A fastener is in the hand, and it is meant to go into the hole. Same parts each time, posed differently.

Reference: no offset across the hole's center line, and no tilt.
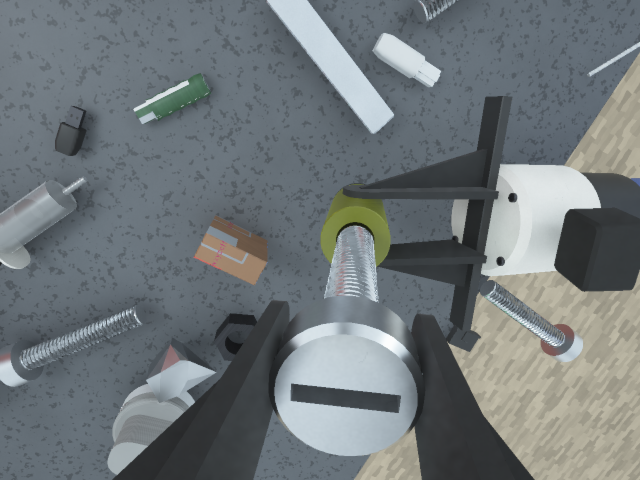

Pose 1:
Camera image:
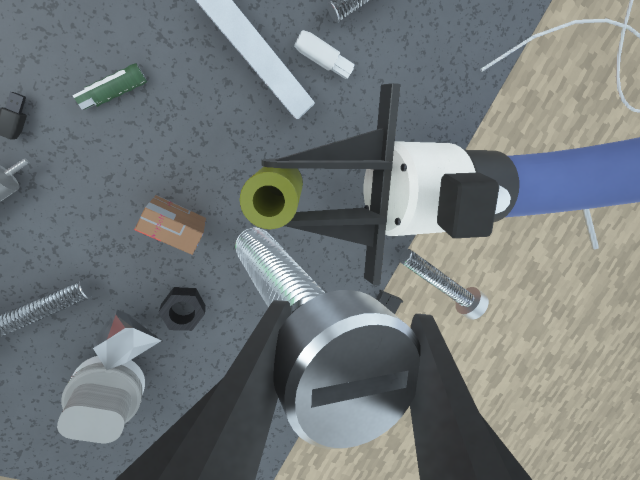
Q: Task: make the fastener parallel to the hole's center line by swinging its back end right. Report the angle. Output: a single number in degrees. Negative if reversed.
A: -21
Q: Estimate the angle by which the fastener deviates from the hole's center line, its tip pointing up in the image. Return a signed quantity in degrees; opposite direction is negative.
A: 0
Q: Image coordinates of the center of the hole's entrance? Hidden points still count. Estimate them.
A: (268, 201)
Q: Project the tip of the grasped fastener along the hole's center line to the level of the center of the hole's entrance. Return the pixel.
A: (267, 218)
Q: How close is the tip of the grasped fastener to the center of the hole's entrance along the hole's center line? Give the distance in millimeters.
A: Unclear from nearly end-on: probably 35 to 57 mm. A look from the side would settle it.

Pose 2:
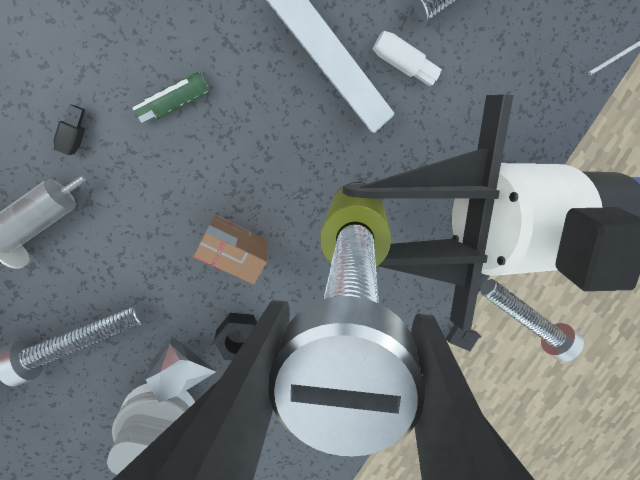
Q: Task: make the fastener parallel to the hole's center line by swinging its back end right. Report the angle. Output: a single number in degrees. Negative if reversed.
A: 0
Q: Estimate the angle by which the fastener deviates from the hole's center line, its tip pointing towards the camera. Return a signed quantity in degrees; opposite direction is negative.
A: 0
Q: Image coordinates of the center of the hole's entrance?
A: (355, 240)
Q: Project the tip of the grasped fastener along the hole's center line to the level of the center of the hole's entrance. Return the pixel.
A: (355, 240)
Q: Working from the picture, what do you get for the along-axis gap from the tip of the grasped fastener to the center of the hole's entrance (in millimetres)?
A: 1.8

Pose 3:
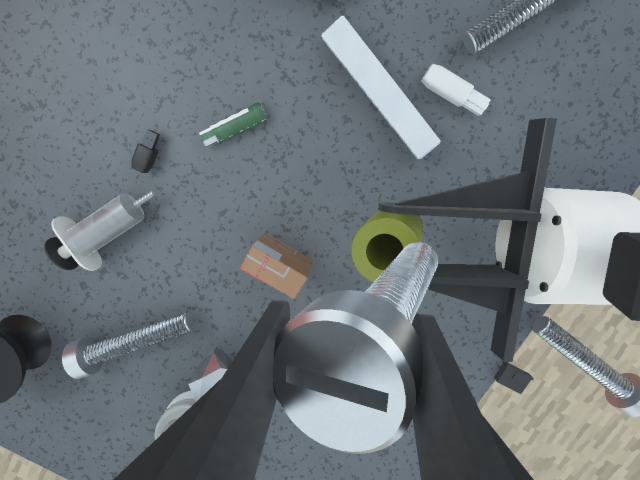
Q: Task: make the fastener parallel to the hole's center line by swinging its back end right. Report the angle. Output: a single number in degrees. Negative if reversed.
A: 7
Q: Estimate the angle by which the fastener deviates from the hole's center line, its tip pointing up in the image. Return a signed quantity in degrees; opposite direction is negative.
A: 1
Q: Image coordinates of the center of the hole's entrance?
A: (384, 252)
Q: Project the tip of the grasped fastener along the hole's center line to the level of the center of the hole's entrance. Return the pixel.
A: (419, 255)
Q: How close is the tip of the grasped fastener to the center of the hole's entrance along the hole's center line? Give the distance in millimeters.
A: Unclear from nearly end-on: probably 0 to 17 mm. A look from the side would settle it.

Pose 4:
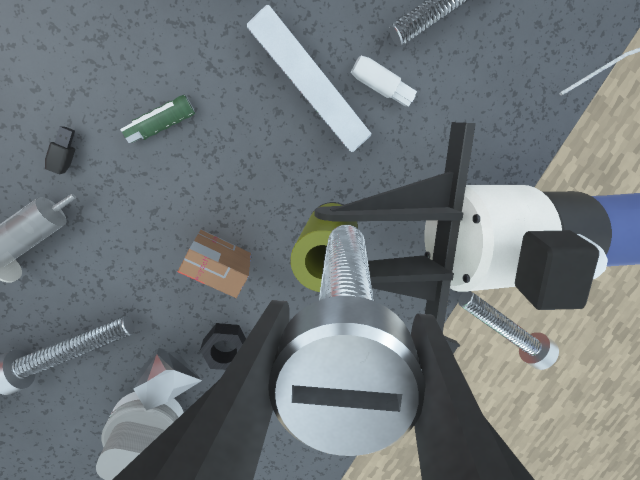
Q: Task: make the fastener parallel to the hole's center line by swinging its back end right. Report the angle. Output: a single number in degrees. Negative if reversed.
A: -2
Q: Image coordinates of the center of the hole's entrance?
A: (322, 262)
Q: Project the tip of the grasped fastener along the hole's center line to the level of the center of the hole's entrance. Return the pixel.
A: (346, 235)
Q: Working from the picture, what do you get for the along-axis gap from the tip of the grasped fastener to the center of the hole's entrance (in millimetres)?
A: 9.0

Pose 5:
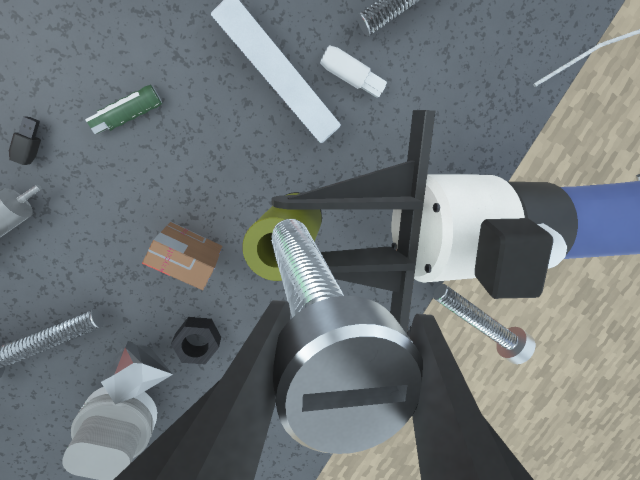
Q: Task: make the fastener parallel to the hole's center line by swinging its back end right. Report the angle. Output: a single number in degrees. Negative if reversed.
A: -17
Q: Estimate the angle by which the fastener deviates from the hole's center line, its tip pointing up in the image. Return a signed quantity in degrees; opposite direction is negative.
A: 2
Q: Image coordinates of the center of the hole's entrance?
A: (274, 250)
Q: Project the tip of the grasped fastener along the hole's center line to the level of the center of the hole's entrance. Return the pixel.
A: (293, 230)
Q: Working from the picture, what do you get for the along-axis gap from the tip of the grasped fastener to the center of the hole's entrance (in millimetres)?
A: 9.1

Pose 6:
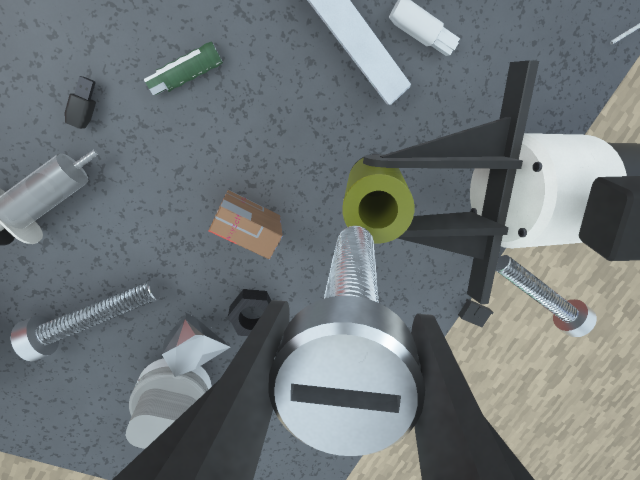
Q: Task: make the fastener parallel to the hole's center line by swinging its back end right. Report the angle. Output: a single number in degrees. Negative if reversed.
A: 0
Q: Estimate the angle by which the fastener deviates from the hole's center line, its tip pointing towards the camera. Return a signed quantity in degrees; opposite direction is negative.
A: -3
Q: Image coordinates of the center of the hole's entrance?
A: (378, 209)
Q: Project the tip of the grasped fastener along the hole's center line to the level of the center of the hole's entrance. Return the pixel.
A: (355, 239)
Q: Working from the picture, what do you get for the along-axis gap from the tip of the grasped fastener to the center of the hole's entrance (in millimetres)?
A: 4.7
